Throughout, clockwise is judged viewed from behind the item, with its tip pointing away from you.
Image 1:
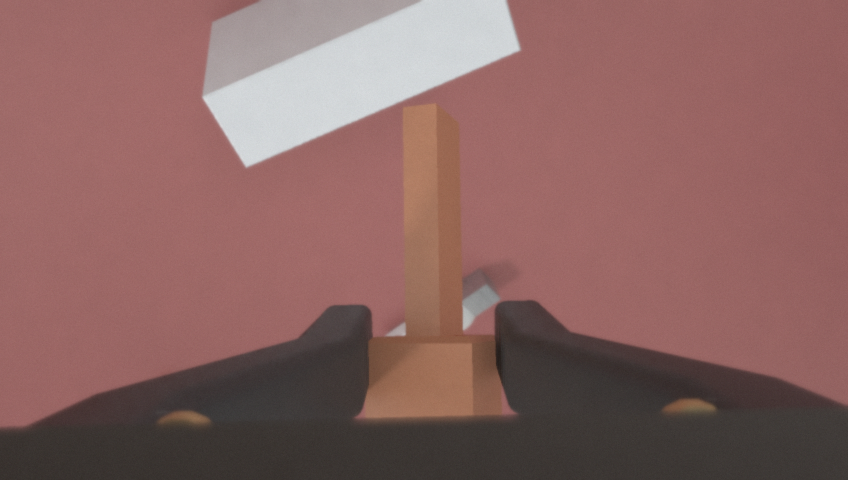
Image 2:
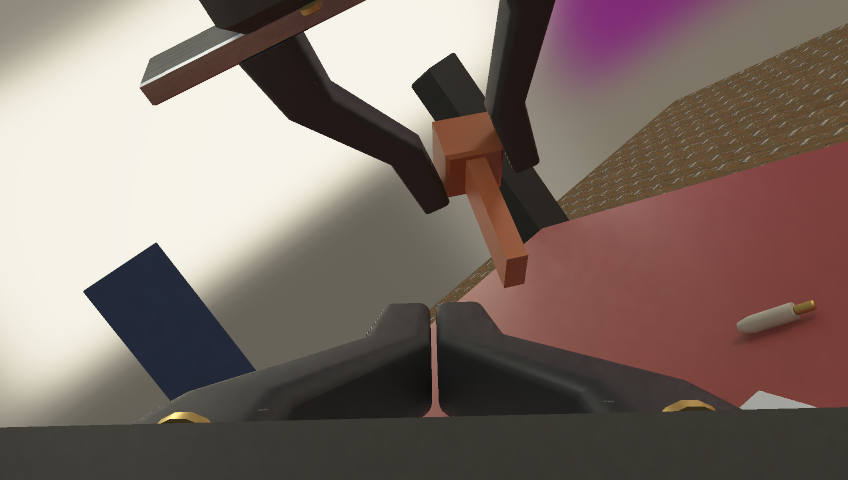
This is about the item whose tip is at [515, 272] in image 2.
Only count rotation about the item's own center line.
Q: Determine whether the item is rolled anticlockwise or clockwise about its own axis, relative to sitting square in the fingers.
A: Anticlockwise
